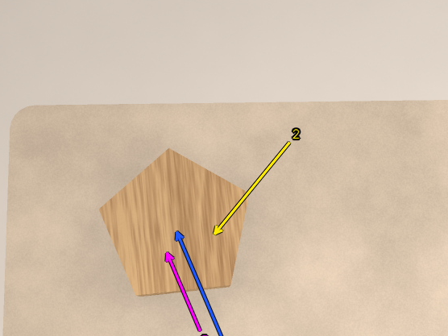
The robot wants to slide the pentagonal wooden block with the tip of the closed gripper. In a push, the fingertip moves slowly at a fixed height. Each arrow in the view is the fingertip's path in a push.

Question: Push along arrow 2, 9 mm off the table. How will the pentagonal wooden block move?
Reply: It slides, and turns clockwise by about 35° (seen from above).
